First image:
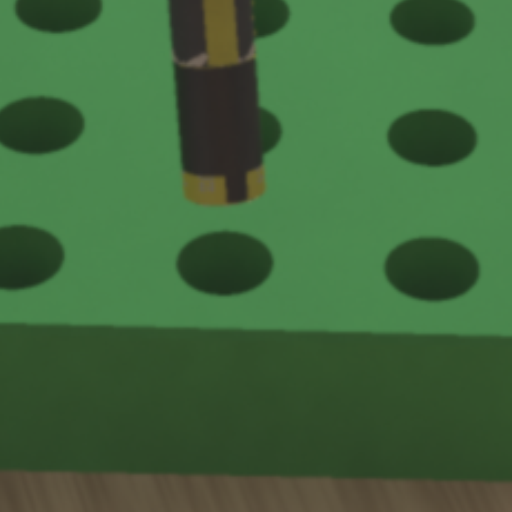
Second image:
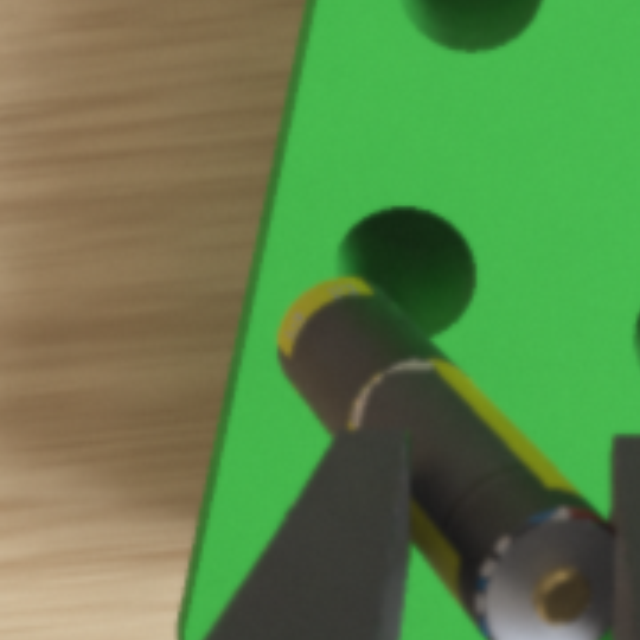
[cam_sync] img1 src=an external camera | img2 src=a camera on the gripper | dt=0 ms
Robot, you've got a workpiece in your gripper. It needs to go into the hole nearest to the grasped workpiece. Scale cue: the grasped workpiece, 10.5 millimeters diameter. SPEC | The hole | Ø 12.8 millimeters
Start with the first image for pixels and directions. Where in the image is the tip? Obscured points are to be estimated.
(224, 194)
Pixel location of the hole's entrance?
(224, 262)
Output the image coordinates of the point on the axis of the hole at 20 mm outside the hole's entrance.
(224, 147)
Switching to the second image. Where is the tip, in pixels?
(337, 337)
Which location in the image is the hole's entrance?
(404, 274)
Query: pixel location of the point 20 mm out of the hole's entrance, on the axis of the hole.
(389, 365)
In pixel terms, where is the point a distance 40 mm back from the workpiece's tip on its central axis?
(531, 561)
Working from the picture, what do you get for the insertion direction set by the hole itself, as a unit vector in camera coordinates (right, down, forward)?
[0.01, -0.22, 0.97]
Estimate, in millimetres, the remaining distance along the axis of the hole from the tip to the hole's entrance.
16 mm
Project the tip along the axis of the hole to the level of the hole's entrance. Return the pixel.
(353, 267)
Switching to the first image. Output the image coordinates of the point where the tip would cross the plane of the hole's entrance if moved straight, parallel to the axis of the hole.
(225, 286)
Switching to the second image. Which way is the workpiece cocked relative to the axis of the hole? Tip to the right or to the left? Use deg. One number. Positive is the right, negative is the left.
-22
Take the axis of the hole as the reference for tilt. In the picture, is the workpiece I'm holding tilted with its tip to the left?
Yes
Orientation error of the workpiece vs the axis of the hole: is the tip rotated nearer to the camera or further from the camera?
further
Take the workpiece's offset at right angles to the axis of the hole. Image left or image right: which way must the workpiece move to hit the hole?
Image right
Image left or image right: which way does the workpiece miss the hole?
Image left
